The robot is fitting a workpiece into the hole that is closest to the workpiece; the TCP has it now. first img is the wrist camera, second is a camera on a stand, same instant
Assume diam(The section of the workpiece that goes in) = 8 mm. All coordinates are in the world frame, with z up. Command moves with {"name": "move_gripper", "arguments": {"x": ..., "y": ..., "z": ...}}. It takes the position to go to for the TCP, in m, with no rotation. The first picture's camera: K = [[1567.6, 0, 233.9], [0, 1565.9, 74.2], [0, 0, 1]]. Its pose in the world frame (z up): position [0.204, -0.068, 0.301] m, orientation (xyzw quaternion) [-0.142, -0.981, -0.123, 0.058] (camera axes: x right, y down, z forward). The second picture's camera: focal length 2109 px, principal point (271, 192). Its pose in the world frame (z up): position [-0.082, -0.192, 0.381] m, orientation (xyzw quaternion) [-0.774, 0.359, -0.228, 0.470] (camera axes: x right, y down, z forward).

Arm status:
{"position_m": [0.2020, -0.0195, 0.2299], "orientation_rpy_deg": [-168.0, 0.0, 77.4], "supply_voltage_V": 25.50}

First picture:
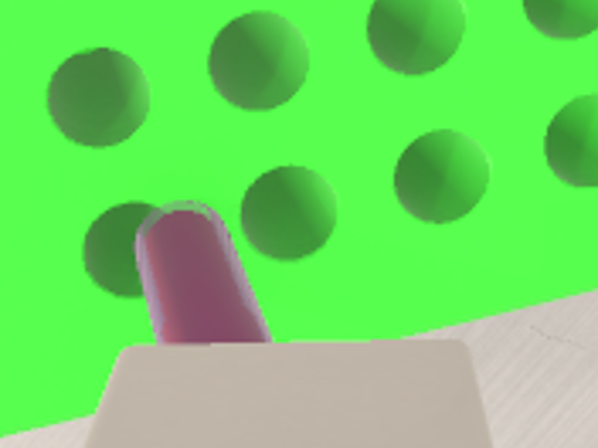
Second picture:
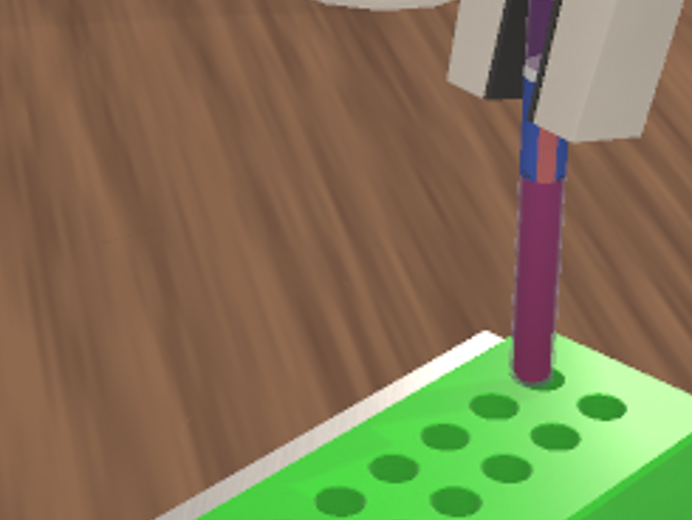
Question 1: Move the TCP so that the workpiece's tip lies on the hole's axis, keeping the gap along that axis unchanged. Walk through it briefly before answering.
Now at [0.2020, -0.0195, 0.2299]
Move by [0.0040, 0.0003, 0.0000]
x: 0.2020 + 0.0040 = 0.2060
y: -0.0195 + 0.0003 = -0.0192
z: 0.2299 + 0.0000 = 0.2299
Final answer: {"name": "move_gripper", "arguments": {"x": 0.2060, "y": -0.0192, "z": 0.2299}}
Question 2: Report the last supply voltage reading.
25.50 V
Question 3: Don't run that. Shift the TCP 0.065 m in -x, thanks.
{"name": "move_gripper", "arguments": {"x": 0.1370, "y": -0.0195, "z": 0.2299}}
